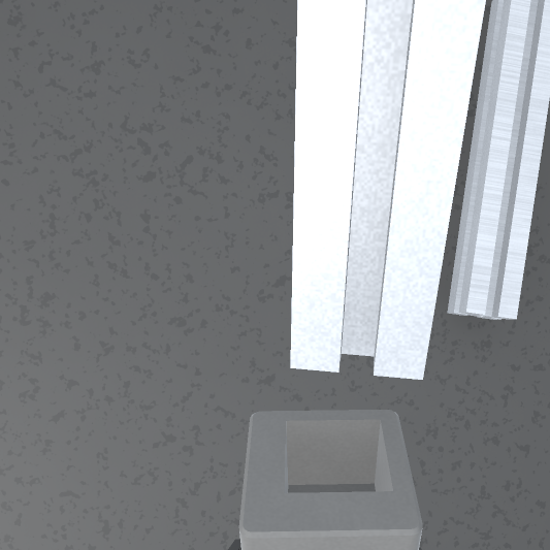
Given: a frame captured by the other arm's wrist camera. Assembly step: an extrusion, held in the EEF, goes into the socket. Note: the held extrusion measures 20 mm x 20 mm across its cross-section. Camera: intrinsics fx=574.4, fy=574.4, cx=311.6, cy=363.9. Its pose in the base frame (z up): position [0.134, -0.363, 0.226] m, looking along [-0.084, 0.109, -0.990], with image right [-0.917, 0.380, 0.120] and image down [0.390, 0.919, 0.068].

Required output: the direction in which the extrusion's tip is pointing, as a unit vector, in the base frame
[0.32, 0.82, -0.47]

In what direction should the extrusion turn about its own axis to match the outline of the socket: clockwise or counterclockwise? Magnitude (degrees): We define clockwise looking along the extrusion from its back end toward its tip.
7 degrees counterclockwise

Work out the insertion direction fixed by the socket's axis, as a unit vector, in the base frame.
[0.27, 0.81, -0.52]

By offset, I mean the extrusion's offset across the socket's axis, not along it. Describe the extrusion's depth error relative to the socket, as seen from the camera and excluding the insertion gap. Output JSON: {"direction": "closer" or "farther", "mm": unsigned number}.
{"direction": "closer", "mm": 3.8}

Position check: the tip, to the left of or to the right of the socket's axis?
Right

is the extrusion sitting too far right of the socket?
yes

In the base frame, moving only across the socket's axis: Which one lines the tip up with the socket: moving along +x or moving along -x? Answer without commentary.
+x

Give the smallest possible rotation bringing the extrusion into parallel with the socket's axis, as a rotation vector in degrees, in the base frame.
[-3, 2, 2]

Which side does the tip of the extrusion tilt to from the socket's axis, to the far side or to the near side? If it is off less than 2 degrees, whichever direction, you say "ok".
Near side

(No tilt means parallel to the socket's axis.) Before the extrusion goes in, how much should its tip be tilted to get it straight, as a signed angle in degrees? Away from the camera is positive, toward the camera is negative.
+4°

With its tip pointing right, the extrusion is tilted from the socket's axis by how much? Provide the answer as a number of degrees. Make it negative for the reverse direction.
-2

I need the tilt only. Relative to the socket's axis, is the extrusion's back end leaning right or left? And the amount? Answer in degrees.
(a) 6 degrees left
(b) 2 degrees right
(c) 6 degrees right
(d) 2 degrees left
b

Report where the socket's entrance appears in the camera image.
(335, 453)

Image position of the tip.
(358, 341)

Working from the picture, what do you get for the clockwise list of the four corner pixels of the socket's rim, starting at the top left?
(286, 420), (380, 419), (393, 491), (284, 493)

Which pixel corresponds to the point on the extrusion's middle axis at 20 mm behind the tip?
(369, 223)

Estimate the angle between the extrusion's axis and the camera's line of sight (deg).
61

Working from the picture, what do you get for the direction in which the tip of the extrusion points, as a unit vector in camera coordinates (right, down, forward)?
[-0.04, 0.85, 0.53]

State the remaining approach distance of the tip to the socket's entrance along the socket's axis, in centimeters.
2.96 cm

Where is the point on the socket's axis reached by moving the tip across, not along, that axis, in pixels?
(340, 328)

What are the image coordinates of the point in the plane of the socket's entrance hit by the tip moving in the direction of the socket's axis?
(351, 468)
